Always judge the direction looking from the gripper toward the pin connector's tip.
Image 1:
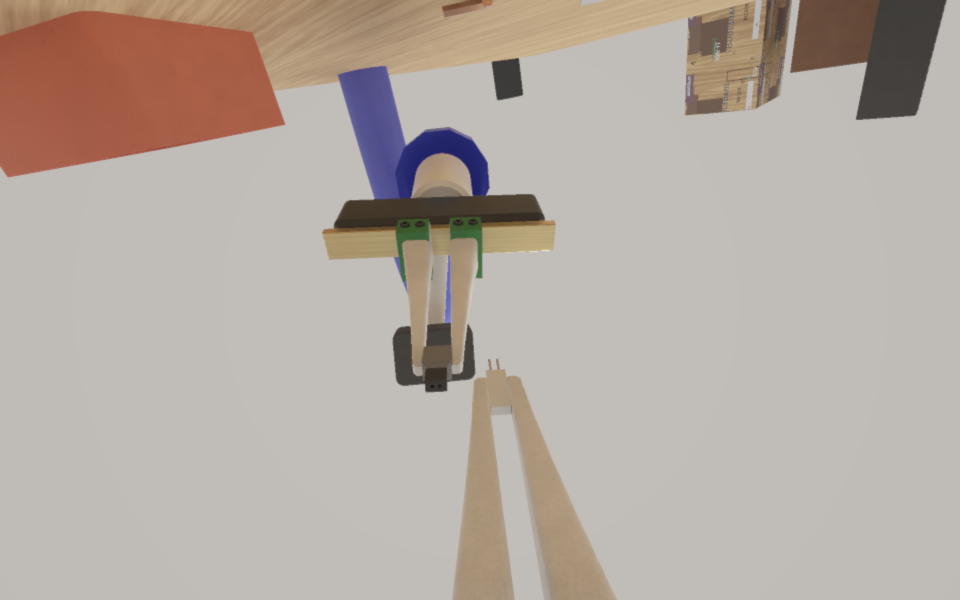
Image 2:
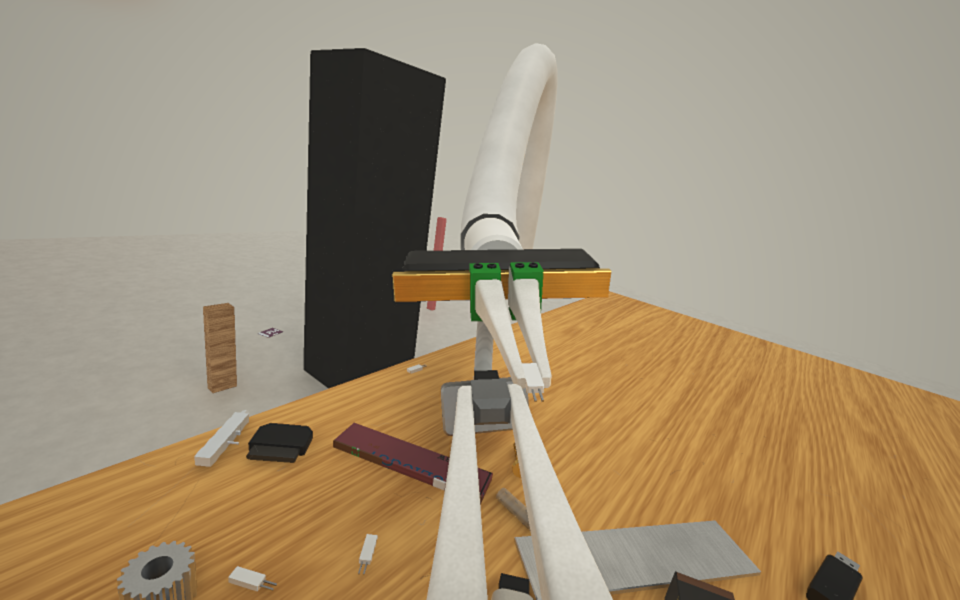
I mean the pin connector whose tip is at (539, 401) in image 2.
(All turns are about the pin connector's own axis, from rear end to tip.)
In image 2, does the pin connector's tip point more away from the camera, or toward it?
toward
